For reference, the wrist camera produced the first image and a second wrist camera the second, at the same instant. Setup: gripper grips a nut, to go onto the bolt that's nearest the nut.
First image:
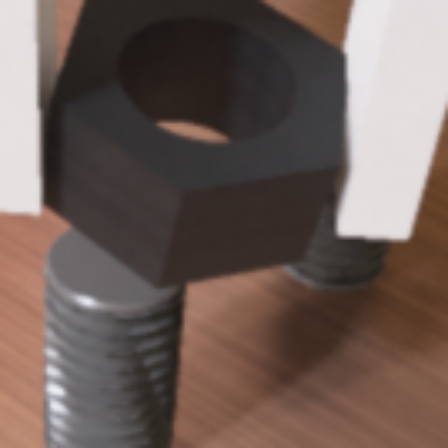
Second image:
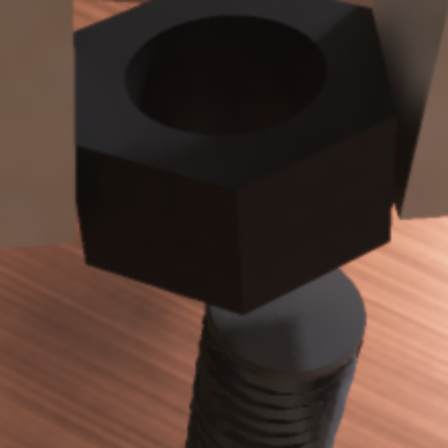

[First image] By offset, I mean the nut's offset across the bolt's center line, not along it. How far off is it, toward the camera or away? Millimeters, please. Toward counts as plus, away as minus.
+1.8 mm
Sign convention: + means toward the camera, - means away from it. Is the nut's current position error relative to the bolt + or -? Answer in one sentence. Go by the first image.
The error is +.
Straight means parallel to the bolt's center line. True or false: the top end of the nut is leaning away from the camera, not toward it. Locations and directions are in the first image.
False
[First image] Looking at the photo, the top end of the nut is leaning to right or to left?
right
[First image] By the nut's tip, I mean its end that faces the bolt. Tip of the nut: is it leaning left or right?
Left.
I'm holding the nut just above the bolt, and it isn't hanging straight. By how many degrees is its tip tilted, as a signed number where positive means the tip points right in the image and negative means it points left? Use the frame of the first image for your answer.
-6°
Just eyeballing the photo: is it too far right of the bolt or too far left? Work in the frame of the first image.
It's too far right.
